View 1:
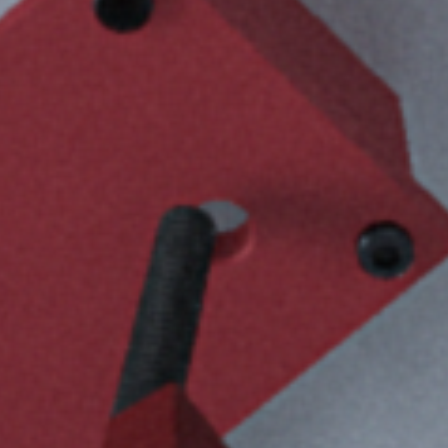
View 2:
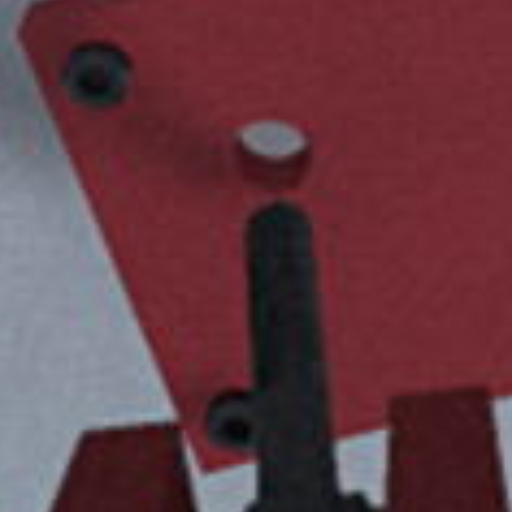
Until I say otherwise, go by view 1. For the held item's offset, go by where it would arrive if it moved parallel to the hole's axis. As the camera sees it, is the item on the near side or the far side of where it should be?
the near side
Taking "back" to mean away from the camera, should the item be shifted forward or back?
back
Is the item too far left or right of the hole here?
left
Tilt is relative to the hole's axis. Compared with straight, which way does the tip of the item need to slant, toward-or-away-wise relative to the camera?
Away from the camera
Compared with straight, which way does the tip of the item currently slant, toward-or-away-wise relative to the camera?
Toward the camera
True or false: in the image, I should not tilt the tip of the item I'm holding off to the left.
False
